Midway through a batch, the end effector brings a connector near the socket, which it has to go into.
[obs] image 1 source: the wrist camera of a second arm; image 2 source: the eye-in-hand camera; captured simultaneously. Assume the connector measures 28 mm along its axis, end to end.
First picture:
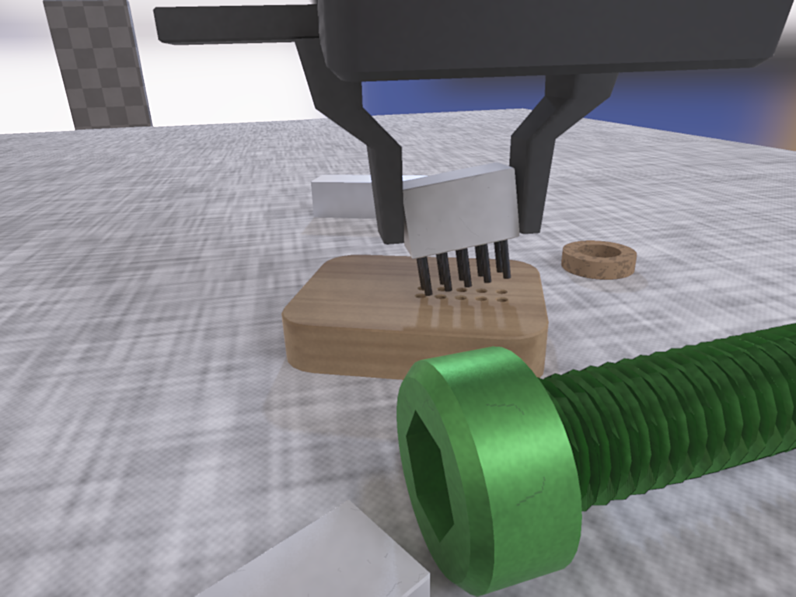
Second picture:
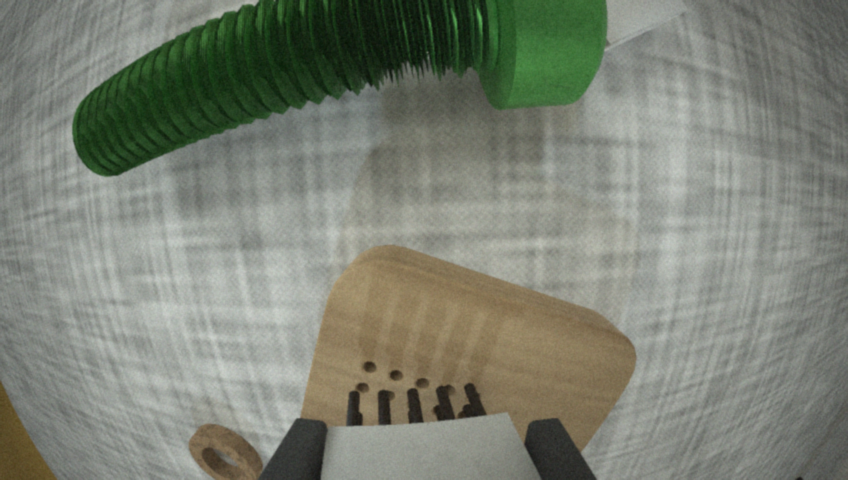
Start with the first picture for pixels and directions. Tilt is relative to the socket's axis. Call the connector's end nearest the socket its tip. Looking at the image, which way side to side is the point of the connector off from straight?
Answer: Right
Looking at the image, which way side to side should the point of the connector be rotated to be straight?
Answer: Left
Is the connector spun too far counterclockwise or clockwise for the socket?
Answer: Counterclockwise
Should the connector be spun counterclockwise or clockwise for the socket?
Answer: Clockwise
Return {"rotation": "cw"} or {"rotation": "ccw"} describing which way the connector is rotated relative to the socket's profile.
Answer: {"rotation": "ccw"}
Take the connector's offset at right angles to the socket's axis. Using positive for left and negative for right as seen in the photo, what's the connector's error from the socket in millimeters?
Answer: -1.0 mm
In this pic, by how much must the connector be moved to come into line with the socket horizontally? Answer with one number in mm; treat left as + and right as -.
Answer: +1.0 mm
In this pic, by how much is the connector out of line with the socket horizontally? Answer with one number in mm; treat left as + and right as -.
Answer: -1.0 mm
